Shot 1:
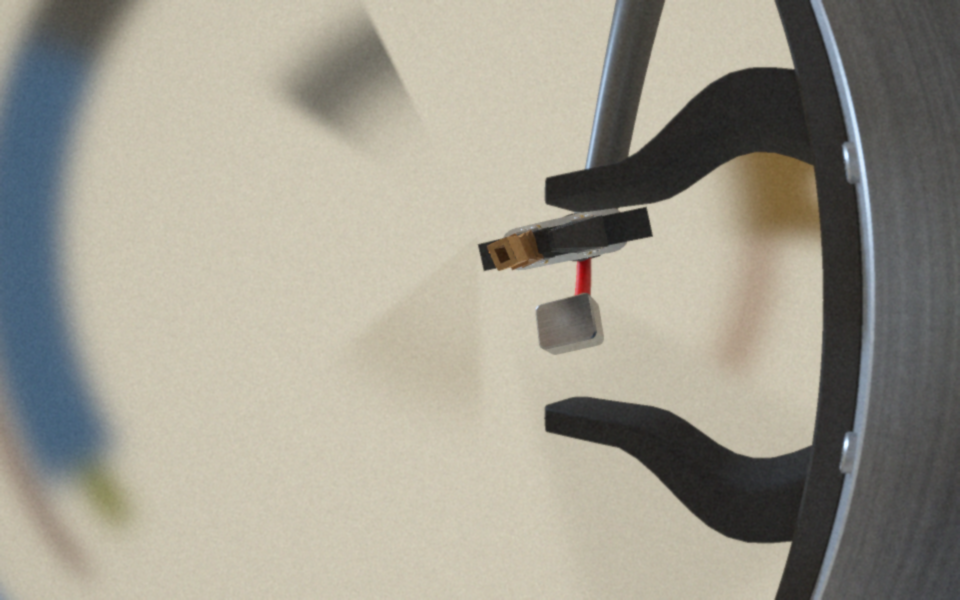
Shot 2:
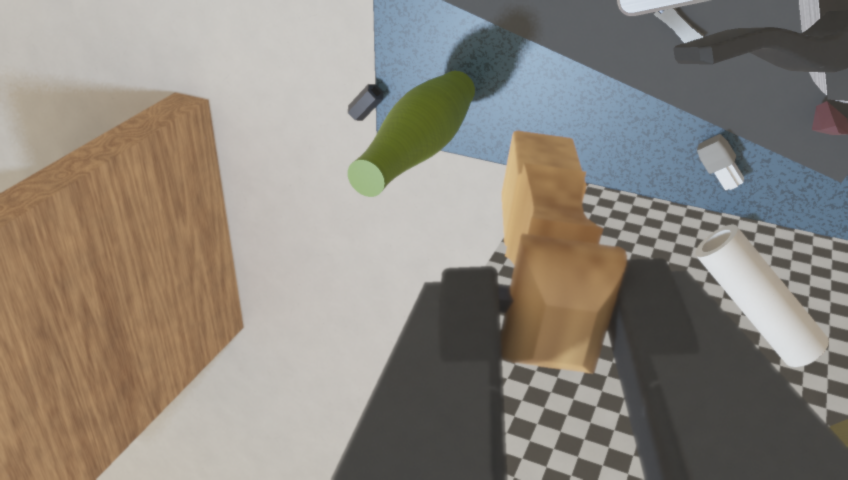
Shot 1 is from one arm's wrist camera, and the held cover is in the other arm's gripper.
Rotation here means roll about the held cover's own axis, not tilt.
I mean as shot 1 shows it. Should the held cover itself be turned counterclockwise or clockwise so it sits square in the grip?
Clockwise
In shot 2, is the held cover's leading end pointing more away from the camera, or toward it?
Away
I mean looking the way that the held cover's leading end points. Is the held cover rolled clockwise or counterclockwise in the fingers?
Clockwise
